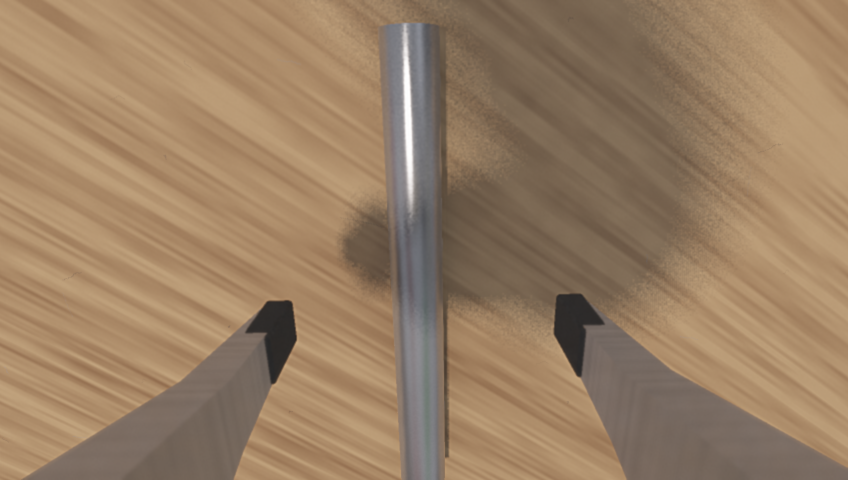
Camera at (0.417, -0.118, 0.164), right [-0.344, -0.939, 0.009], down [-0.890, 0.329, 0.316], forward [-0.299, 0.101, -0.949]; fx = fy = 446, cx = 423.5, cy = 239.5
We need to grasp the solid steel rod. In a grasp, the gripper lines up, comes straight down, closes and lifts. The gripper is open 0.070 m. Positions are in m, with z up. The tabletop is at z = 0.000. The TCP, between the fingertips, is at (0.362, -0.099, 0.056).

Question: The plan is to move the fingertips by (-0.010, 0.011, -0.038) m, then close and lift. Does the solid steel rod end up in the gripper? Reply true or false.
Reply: false

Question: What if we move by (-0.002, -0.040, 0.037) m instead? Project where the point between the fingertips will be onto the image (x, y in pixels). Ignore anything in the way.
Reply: (633, 354)

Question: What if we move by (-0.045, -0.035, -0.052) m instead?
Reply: (544, 322)

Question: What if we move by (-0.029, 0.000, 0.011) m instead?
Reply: (462, 427)
